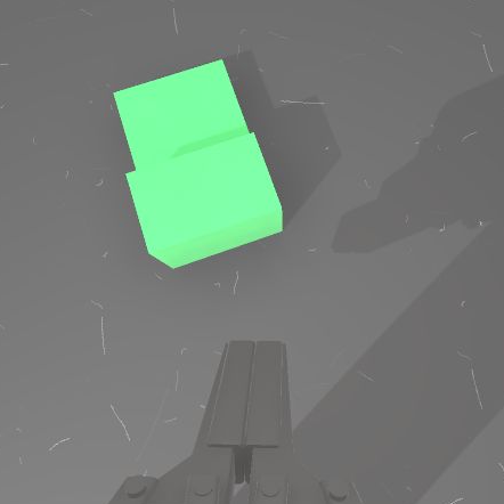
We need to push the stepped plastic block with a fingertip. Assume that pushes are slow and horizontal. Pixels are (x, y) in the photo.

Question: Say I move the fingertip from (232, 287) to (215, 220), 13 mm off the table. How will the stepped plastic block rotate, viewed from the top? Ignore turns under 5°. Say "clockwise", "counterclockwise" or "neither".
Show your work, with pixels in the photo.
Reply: In the photo, it goes mostly up.
The center of mass is at (201, 173).
The push's line passes through the center of mass.
Pushing up, through the center of mass, slides it with almost no turn.
Answer: neither
